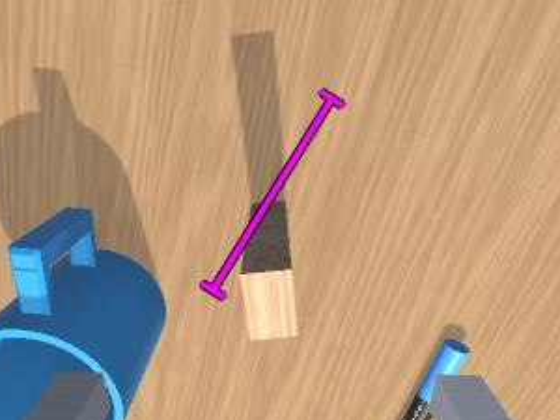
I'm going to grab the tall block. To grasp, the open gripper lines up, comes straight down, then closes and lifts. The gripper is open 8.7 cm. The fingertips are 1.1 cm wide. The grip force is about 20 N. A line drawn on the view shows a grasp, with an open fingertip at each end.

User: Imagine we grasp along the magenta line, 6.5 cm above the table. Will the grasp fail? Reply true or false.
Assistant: true
